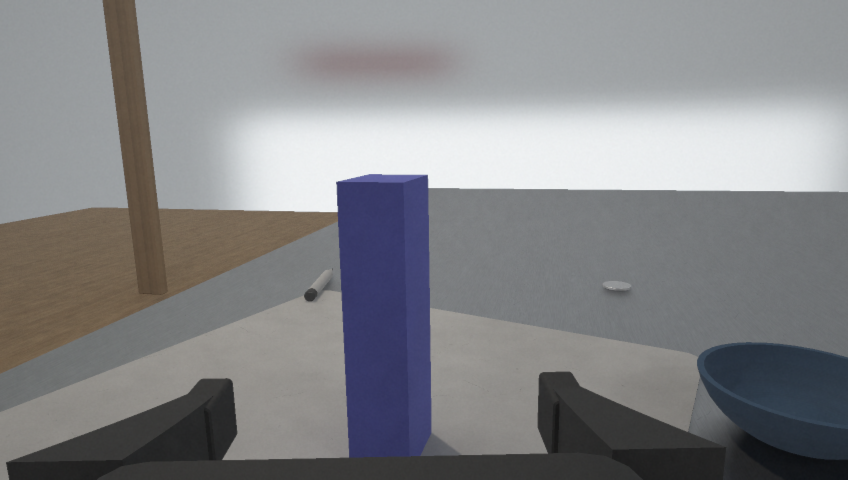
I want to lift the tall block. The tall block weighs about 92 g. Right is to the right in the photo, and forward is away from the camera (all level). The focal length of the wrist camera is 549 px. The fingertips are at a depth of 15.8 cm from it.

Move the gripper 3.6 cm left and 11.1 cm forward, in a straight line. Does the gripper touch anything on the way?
Yes.

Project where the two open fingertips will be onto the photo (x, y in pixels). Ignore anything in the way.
(237, 294) and (417, 290)

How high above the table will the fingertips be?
5.9 cm
